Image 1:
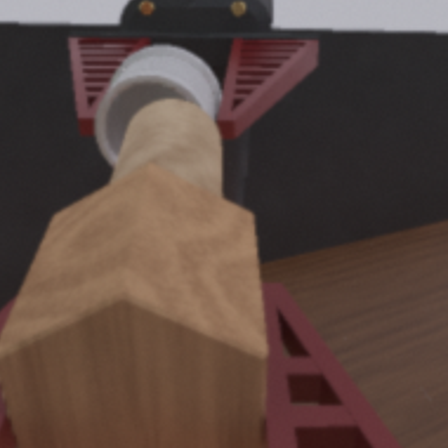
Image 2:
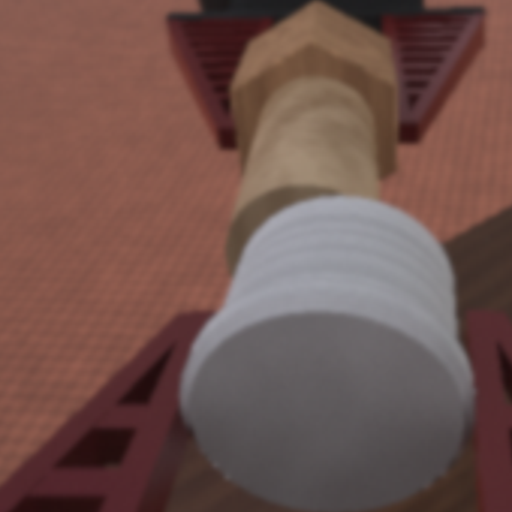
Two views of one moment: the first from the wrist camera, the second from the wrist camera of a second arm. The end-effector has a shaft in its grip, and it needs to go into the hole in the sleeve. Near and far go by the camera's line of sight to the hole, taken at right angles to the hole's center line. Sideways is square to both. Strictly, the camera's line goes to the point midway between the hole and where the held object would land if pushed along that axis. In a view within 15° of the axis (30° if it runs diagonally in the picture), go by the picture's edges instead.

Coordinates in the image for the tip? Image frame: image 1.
(173, 145)
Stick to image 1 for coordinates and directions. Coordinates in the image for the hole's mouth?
(151, 132)
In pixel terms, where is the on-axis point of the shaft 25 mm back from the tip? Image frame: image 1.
(166, 196)
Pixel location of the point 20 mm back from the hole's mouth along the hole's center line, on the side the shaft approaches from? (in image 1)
(136, 165)
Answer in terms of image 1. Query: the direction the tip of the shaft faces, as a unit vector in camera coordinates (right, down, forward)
[0.00, -0.53, 0.85]
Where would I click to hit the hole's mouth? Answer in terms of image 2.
(346, 291)
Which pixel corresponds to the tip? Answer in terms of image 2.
(305, 255)
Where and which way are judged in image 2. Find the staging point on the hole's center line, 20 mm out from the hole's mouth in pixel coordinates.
(357, 216)
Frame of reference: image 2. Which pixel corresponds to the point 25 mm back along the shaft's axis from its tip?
(312, 180)
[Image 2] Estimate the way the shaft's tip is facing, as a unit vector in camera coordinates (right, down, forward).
[0.08, 0.49, -0.87]
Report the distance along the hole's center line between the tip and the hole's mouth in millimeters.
8 mm
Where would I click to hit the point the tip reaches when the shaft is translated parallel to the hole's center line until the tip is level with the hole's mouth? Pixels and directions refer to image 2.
(297, 289)
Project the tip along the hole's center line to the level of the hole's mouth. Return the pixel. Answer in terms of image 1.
(178, 132)
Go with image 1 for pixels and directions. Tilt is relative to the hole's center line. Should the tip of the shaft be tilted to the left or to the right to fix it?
The tip should be tilted to the right.
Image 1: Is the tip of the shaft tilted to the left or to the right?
The tip is tilted to the left.
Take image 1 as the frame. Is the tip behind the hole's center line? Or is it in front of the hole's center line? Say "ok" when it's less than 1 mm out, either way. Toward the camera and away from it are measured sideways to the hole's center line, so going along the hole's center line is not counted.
In front
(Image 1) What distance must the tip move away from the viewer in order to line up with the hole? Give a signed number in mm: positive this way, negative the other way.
3
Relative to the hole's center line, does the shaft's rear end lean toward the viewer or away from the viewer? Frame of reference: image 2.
Away
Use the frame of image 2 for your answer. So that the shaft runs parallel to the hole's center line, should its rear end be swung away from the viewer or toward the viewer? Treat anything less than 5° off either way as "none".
none
